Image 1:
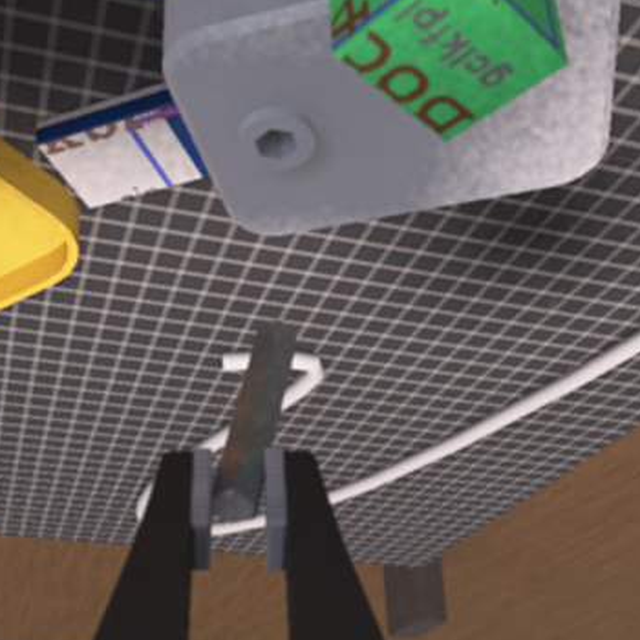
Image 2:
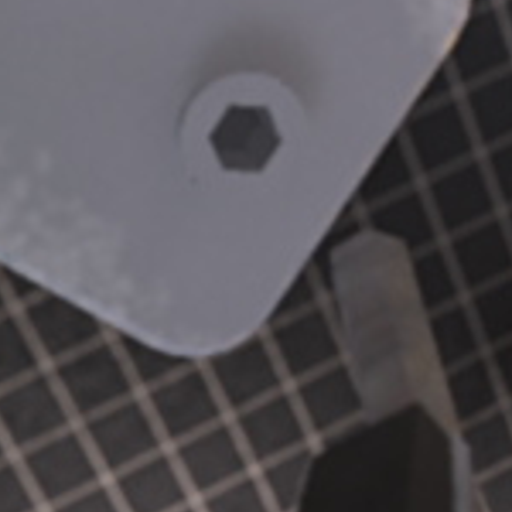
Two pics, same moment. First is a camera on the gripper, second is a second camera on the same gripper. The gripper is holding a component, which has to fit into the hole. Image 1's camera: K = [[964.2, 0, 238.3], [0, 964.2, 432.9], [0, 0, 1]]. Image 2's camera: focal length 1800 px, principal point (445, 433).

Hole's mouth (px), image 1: (276, 144)
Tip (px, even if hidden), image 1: (278, 335)
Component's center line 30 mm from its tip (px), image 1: (238, 483)
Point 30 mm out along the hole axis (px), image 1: (281, 297)
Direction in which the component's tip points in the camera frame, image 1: [0.20, -0.71, 0.68]
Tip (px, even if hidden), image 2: (367, 258)
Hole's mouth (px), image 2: (245, 138)
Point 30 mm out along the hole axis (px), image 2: (337, 227)
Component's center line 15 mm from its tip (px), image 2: (401, 384)
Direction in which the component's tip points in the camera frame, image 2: [-0.20, -0.70, 0.69]
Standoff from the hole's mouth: 37 mm
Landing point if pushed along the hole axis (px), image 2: (249, 144)
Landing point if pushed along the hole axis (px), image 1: (272, 144)
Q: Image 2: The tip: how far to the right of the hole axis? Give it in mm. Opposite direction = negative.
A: 0
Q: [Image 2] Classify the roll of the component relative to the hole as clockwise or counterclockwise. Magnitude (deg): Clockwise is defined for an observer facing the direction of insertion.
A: Clockwise, 16.2°
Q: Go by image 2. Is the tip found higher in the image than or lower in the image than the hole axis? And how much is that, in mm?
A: Lower, 1 mm
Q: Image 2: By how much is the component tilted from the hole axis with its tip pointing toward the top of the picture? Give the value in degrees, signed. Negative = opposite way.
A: 20.6
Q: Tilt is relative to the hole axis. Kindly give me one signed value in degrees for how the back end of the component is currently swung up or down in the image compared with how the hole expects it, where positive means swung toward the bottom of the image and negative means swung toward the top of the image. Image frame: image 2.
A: +20.6°
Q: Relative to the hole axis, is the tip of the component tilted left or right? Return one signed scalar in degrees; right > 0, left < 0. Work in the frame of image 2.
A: 7.6
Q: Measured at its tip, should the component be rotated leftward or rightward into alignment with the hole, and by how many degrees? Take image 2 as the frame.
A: Leftward, 7.6°
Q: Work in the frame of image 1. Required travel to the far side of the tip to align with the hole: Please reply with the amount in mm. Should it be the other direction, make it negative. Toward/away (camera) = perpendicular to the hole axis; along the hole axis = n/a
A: 0
